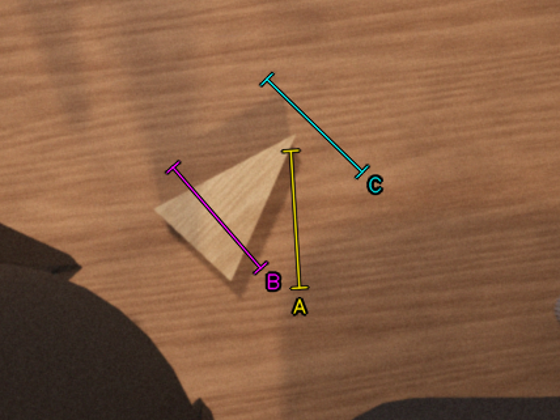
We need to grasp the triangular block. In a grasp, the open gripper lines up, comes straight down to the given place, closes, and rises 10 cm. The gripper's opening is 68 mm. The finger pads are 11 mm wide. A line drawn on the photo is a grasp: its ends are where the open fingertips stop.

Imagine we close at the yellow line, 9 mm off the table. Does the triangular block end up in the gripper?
No.
